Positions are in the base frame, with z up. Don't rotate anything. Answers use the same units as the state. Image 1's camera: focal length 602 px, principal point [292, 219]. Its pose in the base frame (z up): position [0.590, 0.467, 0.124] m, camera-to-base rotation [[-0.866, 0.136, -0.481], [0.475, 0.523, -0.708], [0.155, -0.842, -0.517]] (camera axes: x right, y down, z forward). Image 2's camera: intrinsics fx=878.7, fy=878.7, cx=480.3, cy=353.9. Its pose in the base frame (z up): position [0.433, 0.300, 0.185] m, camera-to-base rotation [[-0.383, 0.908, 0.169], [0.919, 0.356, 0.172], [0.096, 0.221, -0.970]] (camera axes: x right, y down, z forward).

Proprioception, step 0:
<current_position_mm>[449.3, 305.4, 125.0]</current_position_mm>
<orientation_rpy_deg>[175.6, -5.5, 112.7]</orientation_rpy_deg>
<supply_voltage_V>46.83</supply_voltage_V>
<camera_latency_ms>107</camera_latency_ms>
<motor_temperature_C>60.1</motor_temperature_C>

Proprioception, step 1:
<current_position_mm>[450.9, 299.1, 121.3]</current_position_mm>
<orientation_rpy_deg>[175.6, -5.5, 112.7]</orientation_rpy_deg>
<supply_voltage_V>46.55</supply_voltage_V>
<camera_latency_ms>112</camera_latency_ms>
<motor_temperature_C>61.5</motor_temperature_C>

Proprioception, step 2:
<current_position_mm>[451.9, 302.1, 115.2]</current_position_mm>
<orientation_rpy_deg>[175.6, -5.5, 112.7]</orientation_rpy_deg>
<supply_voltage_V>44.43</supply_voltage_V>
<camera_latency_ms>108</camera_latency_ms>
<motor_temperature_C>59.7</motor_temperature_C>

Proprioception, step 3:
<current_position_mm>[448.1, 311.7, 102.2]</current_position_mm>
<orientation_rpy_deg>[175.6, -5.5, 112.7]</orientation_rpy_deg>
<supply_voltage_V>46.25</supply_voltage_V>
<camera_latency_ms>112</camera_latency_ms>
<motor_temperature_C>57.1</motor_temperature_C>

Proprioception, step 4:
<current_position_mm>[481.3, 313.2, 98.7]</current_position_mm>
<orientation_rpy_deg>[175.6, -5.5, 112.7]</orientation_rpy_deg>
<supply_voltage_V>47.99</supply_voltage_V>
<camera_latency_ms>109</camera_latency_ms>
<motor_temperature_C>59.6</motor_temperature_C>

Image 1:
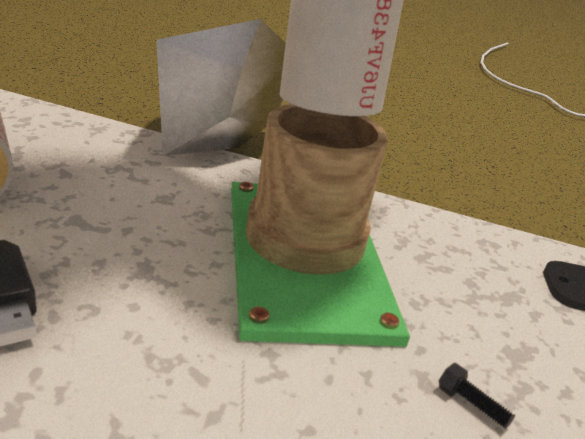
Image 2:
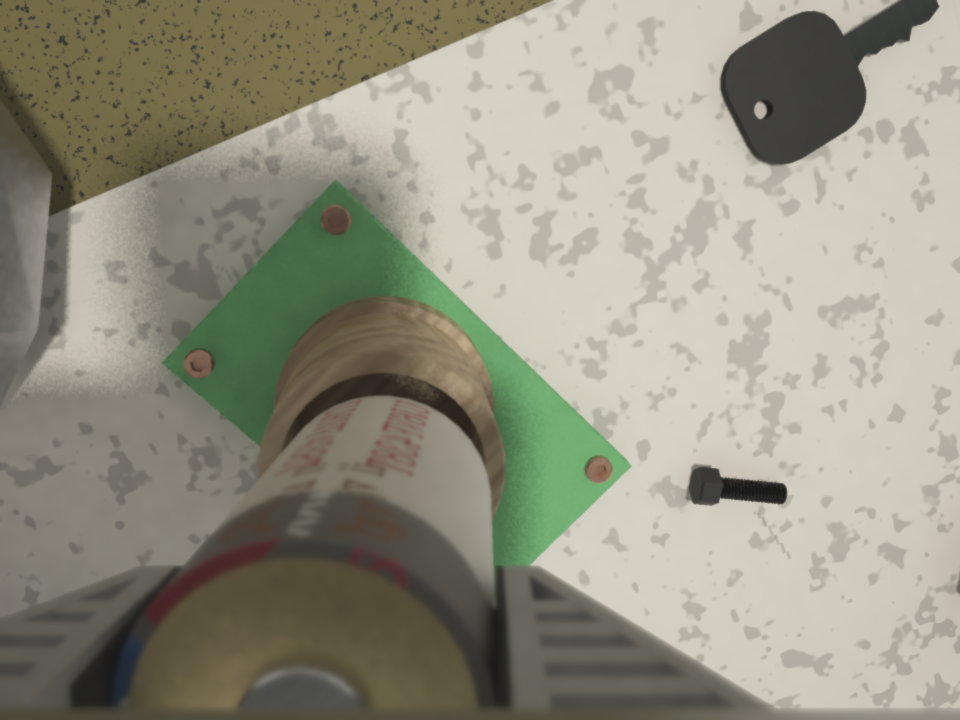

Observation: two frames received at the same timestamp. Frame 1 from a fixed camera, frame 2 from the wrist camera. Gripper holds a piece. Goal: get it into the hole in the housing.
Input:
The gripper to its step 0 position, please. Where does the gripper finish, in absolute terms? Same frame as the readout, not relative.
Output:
[449.3, 305.4, 125.0]
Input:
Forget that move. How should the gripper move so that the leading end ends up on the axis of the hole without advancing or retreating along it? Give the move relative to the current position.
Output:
[-1.3, -0.6, 0.0]
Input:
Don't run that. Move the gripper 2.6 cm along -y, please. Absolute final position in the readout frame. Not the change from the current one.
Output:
[481.3, 287.2, 98.7]
